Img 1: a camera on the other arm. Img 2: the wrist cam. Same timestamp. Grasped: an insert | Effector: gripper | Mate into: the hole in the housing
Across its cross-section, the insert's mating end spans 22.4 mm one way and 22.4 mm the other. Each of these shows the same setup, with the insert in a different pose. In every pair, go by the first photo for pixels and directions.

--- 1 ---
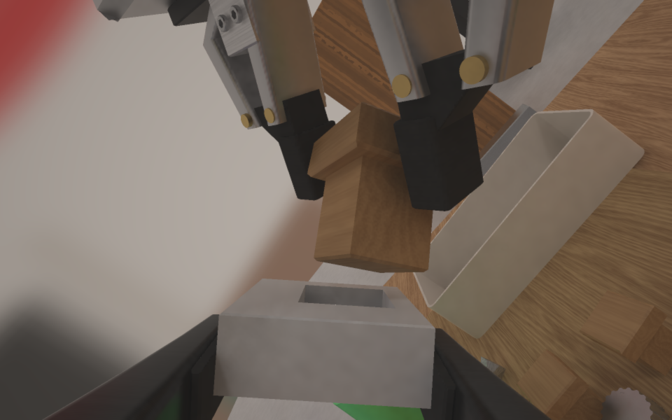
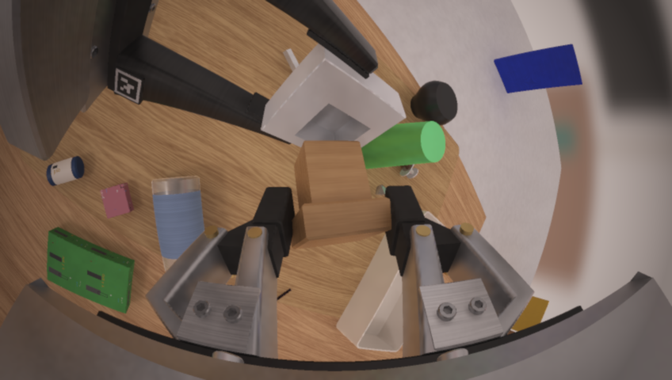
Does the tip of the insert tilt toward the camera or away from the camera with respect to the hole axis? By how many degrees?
Toward, 13°
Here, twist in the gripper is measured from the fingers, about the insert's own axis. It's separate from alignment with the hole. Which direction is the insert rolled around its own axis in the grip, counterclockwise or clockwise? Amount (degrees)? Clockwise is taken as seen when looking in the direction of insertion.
Clockwise, 19°
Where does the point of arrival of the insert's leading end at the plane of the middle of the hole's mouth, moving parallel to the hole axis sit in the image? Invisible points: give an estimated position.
(365, 296)

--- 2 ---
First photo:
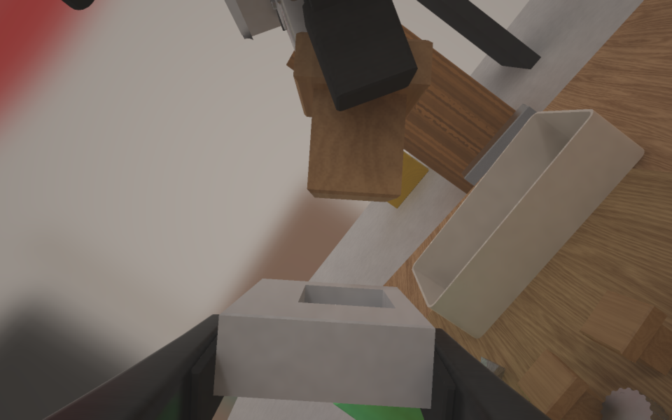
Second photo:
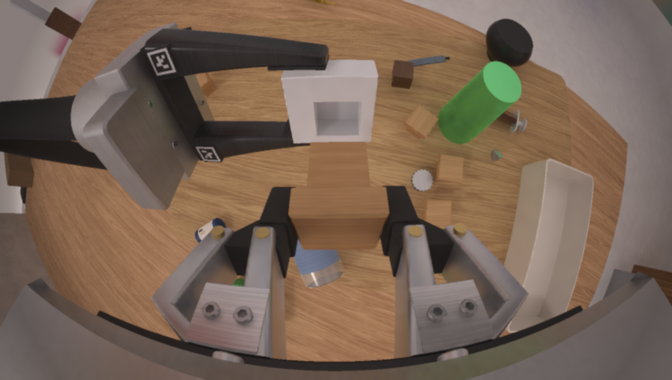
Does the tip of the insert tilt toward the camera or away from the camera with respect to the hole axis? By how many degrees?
0°
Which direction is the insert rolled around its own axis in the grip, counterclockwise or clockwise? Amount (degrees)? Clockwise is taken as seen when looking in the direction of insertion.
0°
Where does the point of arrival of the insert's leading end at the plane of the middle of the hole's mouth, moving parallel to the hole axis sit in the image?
(345, 295)

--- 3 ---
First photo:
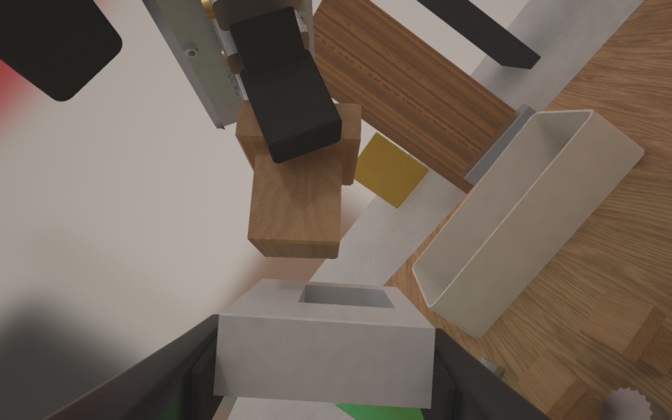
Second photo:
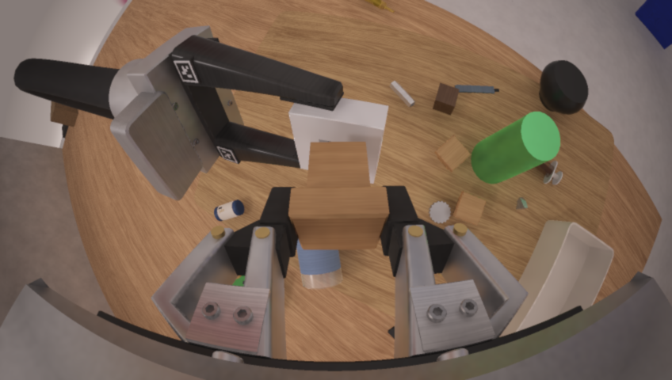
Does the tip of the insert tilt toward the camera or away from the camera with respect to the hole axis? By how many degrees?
Toward, 15°
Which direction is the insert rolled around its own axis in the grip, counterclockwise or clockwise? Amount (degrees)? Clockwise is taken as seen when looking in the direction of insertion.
0°
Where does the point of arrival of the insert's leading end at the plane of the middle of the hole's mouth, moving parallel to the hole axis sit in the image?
(294, 291)

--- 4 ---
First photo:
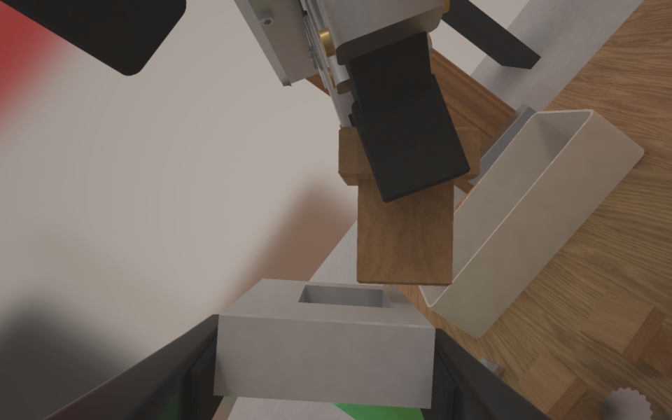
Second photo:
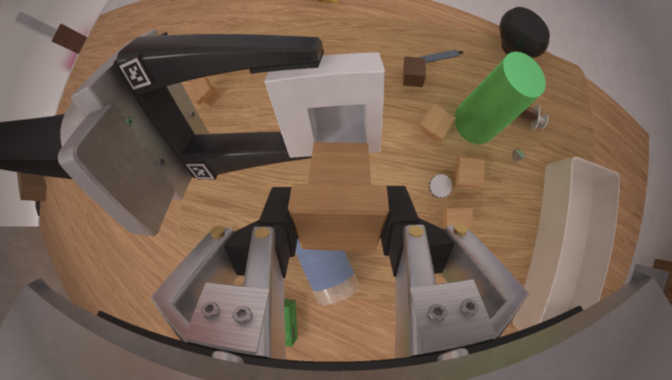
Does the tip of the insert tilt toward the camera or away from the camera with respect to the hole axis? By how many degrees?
Away, 2°
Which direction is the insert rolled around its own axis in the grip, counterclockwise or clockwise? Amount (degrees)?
0°
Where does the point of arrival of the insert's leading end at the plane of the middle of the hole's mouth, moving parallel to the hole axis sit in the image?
(397, 298)
